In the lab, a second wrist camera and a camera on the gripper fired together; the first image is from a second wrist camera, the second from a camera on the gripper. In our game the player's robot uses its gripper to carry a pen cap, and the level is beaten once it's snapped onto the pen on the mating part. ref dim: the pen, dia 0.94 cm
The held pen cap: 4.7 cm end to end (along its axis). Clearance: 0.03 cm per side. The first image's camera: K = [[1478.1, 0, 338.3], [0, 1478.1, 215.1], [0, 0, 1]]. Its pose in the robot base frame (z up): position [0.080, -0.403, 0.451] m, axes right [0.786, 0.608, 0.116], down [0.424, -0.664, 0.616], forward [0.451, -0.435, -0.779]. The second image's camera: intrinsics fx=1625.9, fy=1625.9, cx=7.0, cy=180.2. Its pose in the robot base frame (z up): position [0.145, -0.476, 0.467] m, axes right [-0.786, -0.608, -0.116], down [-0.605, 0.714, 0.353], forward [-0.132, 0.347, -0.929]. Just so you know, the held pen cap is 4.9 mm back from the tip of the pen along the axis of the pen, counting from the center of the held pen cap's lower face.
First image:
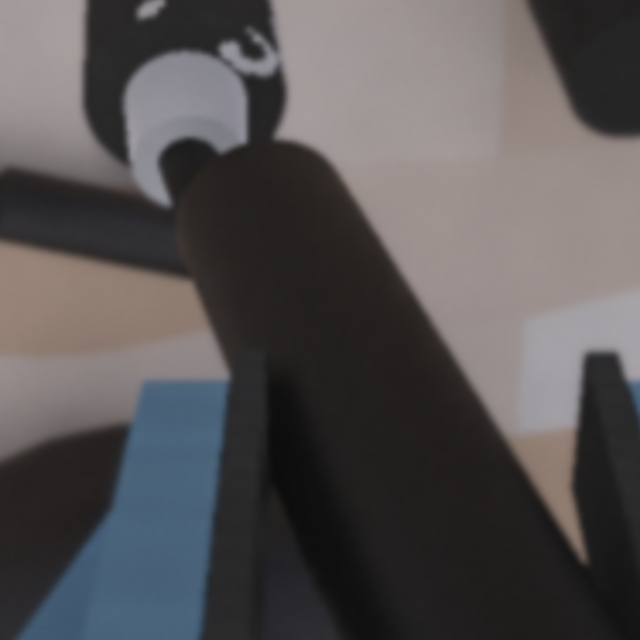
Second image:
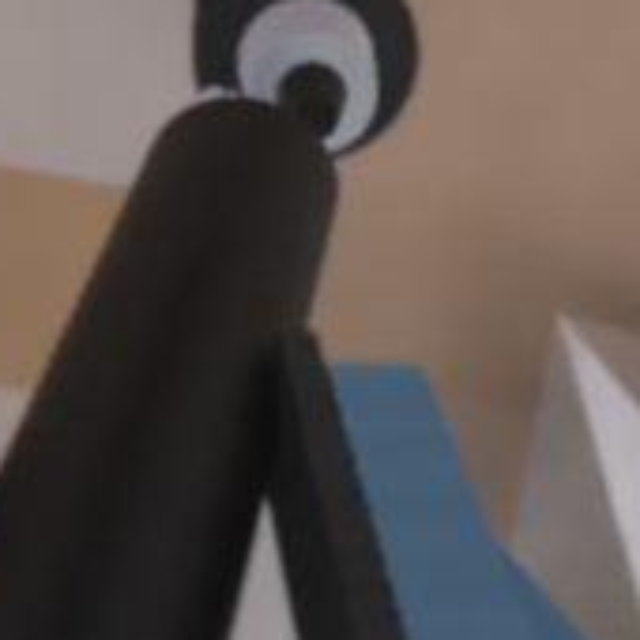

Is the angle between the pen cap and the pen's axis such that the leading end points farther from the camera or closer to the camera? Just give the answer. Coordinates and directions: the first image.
farther
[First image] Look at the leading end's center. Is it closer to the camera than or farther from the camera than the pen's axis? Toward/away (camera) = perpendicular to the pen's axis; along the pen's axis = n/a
closer
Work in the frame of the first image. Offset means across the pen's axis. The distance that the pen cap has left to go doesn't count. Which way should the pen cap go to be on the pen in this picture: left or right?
left
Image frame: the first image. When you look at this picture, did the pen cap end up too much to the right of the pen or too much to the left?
right
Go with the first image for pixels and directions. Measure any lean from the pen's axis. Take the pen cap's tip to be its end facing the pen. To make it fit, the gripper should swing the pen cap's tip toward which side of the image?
Right
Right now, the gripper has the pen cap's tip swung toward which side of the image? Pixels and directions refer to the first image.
Left
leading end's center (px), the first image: (261, 216)
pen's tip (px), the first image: (192, 206)
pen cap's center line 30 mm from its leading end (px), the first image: (406, 500)
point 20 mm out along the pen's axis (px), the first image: (204, 409)
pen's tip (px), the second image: (316, 120)
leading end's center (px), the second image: (241, 181)
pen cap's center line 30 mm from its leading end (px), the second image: (132, 487)
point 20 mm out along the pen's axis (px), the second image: (339, 242)
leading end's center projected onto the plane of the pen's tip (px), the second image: (239, 155)
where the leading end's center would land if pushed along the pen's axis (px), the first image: (256, 173)
